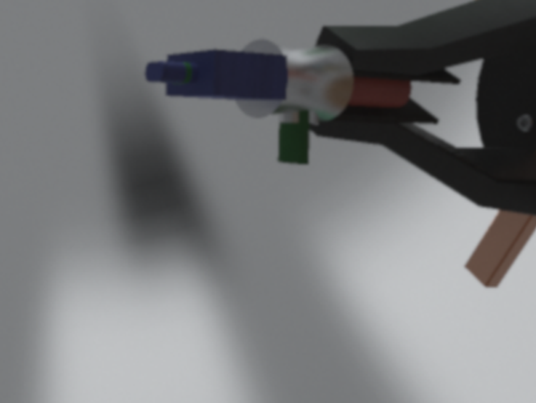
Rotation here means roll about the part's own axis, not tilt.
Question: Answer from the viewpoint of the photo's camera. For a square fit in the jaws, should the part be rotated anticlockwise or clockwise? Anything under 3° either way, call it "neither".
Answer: Clockwise
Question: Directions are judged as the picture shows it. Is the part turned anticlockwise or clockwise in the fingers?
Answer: Anticlockwise
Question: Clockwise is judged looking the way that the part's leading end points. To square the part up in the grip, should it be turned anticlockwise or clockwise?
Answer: Anticlockwise
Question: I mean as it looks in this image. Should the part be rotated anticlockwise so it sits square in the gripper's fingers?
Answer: No
